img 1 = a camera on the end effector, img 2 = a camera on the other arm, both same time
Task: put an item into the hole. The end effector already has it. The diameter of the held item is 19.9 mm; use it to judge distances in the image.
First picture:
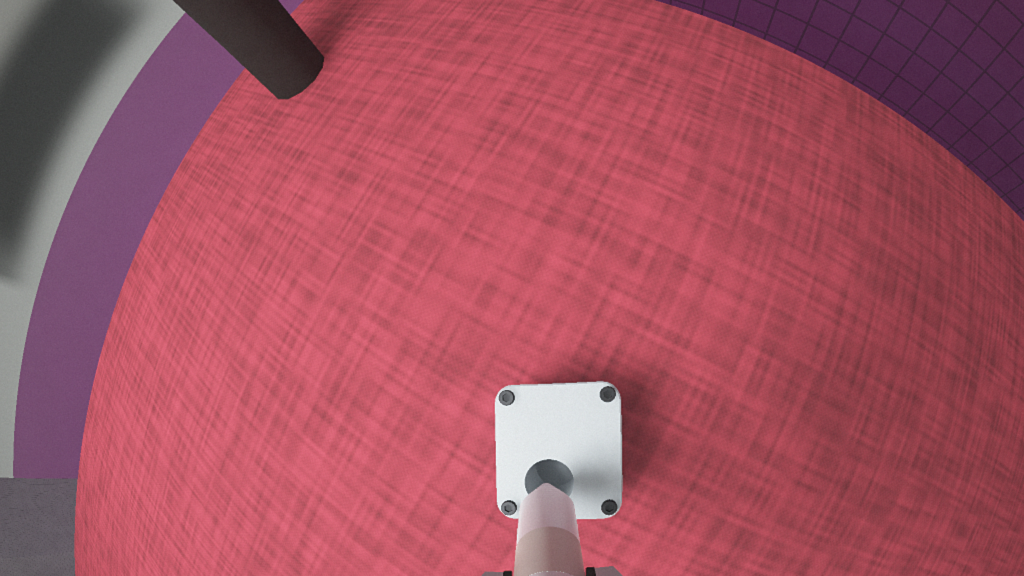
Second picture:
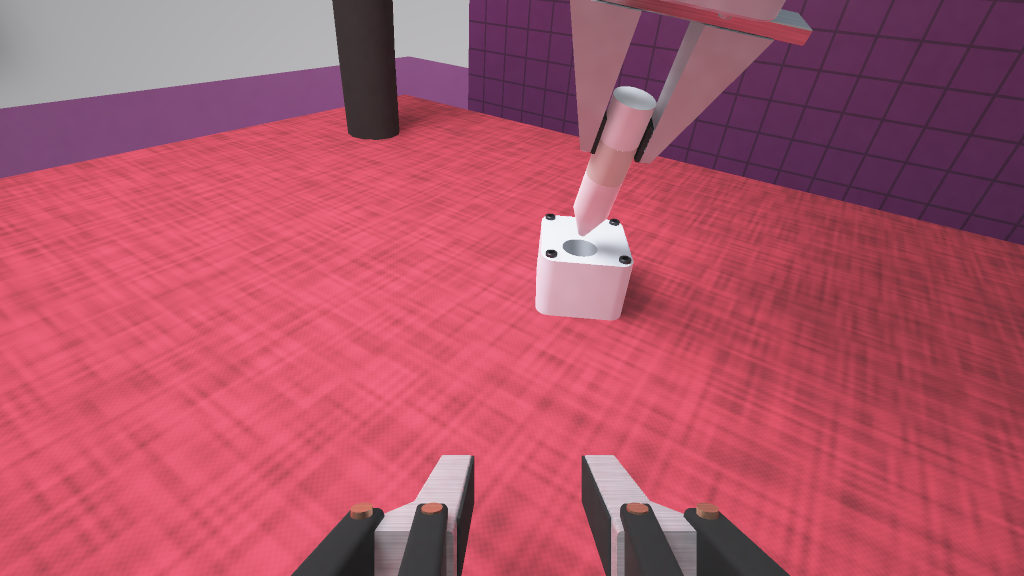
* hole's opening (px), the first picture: (549, 482)
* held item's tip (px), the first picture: (546, 488)
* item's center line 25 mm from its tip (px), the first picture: (547, 522)
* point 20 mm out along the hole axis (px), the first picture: (543, 494)
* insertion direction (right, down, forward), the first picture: [0.19, 0.24, 0.95]
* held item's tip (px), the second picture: (581, 233)
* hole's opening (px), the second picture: (579, 247)
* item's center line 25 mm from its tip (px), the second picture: (594, 200)
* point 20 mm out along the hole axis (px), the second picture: (585, 217)
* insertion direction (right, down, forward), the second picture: [-0.06, 0.82, 0.56]
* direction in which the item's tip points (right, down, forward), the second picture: [-0.17, 0.63, 0.76]
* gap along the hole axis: 10 mm
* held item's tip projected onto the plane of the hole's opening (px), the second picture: (579, 247)
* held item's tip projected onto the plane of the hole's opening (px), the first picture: (548, 482)
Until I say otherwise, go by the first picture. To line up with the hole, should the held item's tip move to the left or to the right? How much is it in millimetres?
0 mm
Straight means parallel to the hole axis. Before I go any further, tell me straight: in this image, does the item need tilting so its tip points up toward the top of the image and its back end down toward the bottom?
No
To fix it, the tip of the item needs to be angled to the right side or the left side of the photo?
It needs to be angled to the right side.
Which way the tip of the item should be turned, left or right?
It should be turned to the right.
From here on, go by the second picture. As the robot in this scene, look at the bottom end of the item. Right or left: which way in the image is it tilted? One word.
left
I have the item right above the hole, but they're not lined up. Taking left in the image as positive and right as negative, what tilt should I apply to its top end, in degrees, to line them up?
9°
